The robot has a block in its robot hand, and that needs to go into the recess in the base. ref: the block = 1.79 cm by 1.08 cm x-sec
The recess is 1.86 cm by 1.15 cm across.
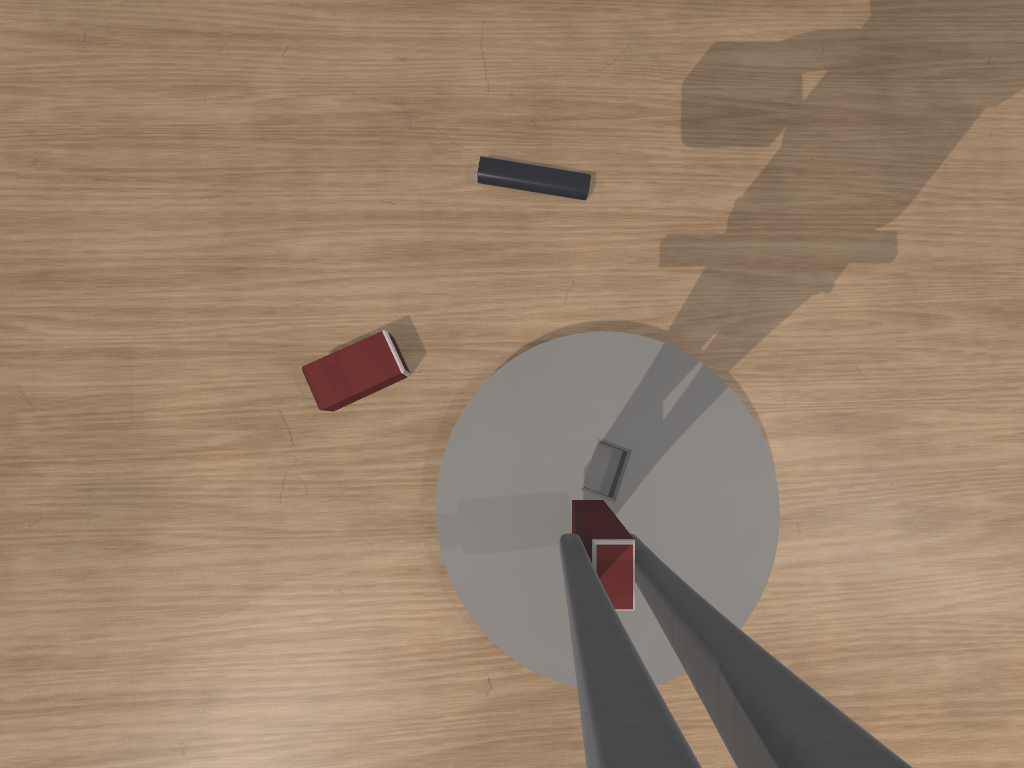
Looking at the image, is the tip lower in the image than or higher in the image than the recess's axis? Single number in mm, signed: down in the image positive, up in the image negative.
18
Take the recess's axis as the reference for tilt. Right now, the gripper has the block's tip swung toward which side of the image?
Right
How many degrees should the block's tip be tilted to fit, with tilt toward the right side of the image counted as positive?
-3°
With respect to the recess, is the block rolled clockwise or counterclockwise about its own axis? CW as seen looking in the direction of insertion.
counterclockwise
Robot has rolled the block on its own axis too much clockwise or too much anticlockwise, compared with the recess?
anticlockwise
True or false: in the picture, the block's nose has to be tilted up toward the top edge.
False
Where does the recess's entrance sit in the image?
[606, 469]
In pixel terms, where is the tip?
[587, 524]
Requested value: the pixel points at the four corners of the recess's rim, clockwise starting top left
[600, 441], [628, 451], [613, 499], [584, 488]
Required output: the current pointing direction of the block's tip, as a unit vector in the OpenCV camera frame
[0.00, 0.00, 1.00]
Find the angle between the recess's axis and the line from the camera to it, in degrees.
18
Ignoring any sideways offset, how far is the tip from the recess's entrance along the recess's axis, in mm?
10 mm
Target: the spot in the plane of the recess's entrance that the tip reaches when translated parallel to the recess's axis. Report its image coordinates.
[580, 518]
